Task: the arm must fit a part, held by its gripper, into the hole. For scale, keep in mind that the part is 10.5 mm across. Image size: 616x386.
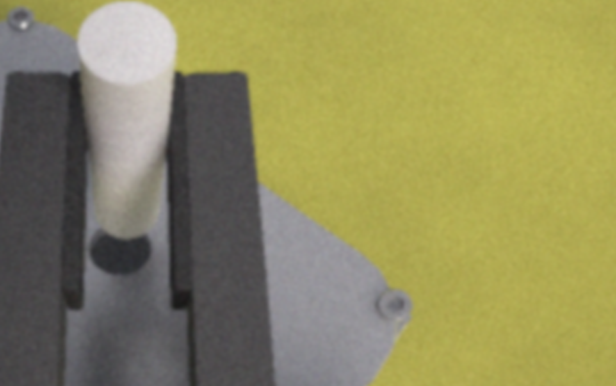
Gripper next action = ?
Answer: Tilt the part's upper end 2° left and 9° away from the camera, pivoting on its tip. Shift the part 2.2 mm left and 1.9 mm toward the camera. Then guide it straight in.
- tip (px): (126, 209)
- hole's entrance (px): (120, 248)
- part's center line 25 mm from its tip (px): (126, 152)
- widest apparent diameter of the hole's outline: 64 px
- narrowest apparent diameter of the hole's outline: 54 px
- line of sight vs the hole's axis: 25°
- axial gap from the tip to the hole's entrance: 11.2 mm
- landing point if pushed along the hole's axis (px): (131, 237)
